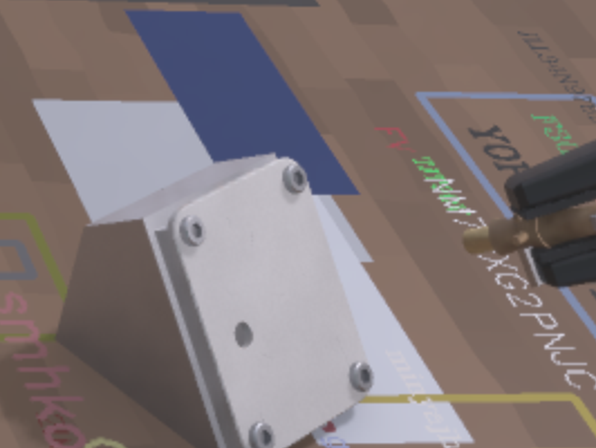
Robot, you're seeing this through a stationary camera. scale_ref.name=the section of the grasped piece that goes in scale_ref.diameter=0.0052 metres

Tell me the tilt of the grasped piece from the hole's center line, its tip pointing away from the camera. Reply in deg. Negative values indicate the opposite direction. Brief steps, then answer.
Tip at (469, 242)
20 mm back along its center line: (553, 227)
If it were straight, that would be at (551, 233)
The difference has a component of 3.1 px further from the camera
At about 2.94 px/mm, that's 3.1 / 2.94 = 1.1 mm
Its tail end leans asin(1.1 / 20) = 3° that way, so its tip points nearer to the camera
Answer: -3

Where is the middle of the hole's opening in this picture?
(243, 335)

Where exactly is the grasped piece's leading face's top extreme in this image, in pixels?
(466, 229)

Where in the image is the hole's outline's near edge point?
(235, 336)

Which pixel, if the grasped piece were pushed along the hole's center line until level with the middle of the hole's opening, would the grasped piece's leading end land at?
(230, 268)
